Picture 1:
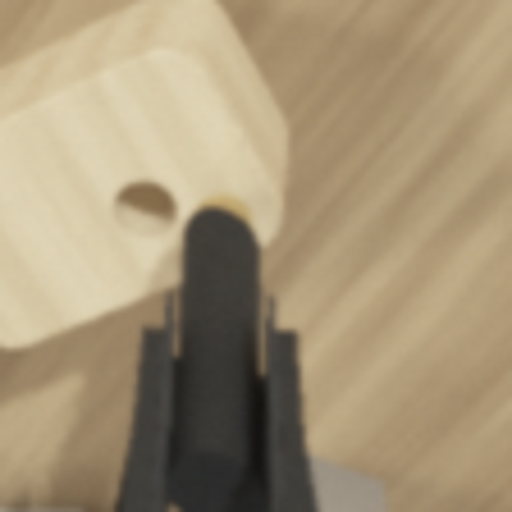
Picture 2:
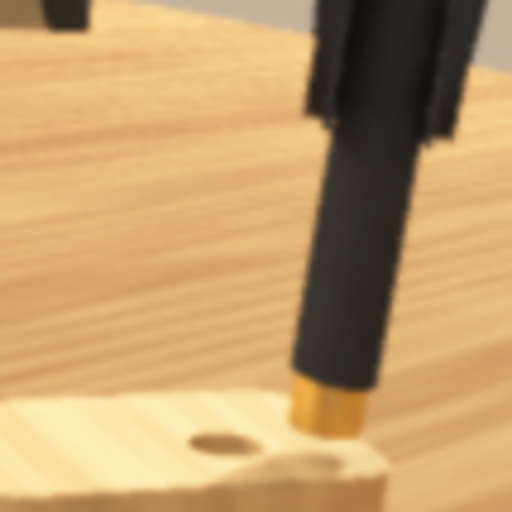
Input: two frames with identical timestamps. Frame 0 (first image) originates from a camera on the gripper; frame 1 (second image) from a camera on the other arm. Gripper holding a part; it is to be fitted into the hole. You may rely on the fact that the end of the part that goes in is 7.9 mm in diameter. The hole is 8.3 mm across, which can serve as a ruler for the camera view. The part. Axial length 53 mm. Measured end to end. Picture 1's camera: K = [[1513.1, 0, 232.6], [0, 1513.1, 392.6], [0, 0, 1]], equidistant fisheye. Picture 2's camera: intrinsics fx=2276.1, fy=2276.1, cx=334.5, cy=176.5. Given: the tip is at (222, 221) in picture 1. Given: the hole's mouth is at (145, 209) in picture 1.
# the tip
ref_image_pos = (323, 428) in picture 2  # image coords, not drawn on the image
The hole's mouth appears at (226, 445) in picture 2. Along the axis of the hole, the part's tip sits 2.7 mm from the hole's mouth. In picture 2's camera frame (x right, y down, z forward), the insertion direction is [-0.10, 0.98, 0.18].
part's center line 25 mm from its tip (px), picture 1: (220, 334)
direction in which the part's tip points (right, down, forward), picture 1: [0.00, -0.59, 0.81]
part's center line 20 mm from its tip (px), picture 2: (356, 242)
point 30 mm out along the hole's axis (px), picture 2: (253, 162)
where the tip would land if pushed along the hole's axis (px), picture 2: (321, 453)
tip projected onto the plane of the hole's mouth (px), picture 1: (224, 210)
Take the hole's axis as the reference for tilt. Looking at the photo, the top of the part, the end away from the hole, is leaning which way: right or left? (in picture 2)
right
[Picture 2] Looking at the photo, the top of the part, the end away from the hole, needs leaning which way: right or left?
left
